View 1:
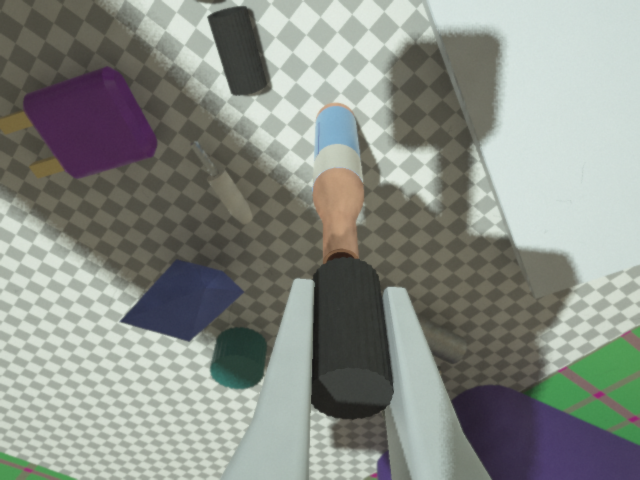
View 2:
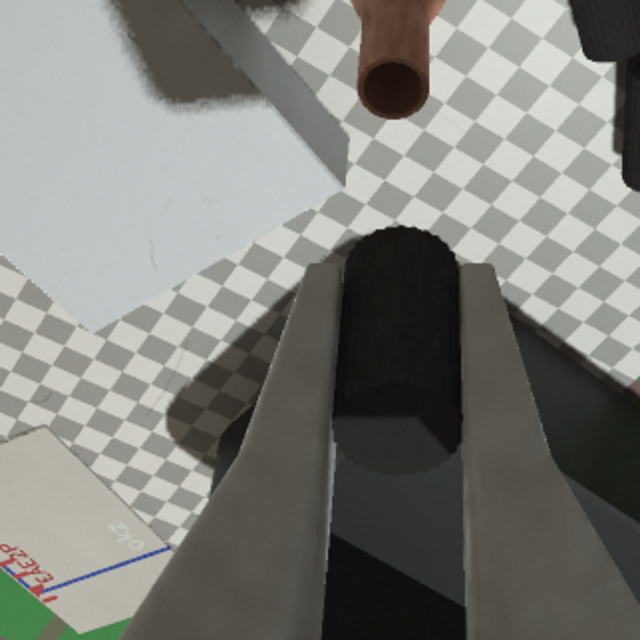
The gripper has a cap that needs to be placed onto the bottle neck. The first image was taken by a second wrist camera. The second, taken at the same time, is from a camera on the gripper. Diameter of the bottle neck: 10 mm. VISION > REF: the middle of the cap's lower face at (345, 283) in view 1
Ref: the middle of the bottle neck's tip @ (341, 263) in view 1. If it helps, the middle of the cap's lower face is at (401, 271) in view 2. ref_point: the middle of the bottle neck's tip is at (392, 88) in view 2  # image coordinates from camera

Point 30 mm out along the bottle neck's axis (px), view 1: (344, 348)
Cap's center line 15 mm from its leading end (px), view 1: (347, 335)
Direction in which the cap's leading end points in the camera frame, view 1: [0.01, -0.61, 0.80]
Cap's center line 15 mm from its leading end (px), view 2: (399, 349)
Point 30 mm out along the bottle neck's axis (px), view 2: (387, 219)
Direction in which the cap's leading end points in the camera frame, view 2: [0.00, -0.65, 0.76]
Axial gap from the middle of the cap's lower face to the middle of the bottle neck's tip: 23.2 mm
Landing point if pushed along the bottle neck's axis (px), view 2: (404, 170)
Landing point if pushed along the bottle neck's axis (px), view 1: (342, 223)
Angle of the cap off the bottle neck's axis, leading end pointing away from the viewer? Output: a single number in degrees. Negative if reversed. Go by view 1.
-1
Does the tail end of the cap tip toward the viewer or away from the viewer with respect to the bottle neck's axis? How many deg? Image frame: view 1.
1° away
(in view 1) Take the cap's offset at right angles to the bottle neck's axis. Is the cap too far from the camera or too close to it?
Too close to the camera, by 13.5 mm.
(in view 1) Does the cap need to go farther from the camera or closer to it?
Farther from the camera, by 13.5 mm.
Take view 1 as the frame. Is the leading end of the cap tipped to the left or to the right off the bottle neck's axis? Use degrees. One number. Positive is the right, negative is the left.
0
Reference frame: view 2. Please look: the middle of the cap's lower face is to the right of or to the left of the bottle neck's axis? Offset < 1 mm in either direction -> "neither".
Right
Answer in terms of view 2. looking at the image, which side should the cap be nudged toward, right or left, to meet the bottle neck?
left
